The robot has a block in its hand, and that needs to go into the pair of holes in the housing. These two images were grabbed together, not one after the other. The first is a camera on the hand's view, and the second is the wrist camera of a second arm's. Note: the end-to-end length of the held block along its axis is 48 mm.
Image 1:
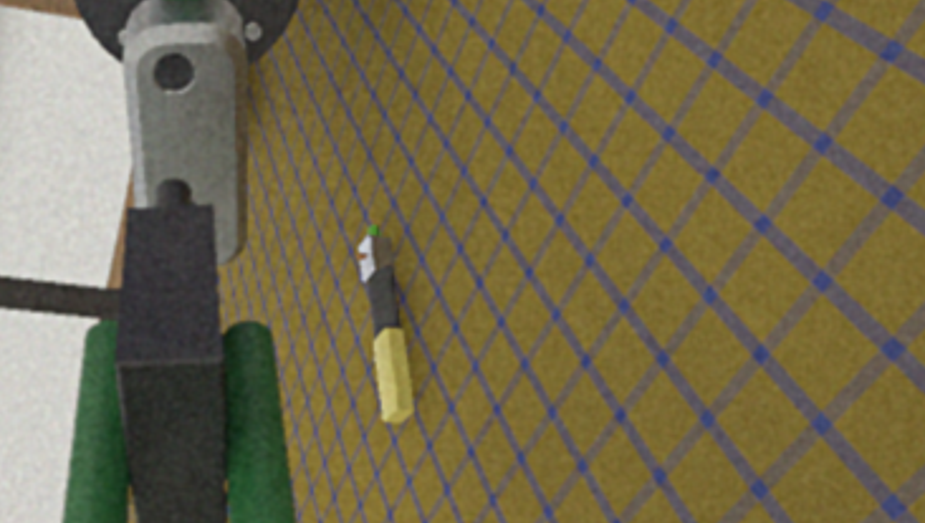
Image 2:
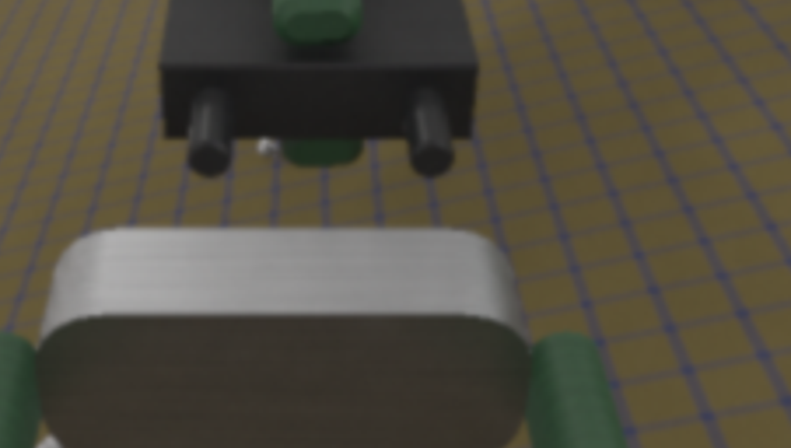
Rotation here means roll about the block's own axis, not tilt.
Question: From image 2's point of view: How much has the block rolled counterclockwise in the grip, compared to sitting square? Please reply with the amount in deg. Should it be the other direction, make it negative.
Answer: -3
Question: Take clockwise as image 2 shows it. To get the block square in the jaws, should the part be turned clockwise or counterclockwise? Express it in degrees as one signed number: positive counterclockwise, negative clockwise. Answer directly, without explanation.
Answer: 3
